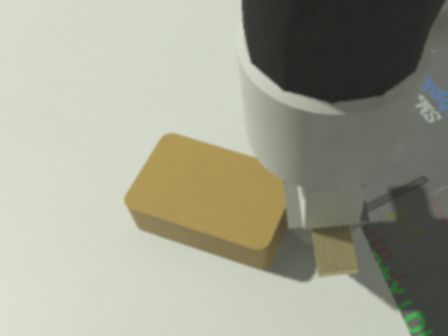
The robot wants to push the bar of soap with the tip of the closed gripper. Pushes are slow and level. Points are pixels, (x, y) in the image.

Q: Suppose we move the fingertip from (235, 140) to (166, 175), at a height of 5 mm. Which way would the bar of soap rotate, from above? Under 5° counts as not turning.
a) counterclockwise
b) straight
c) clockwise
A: a
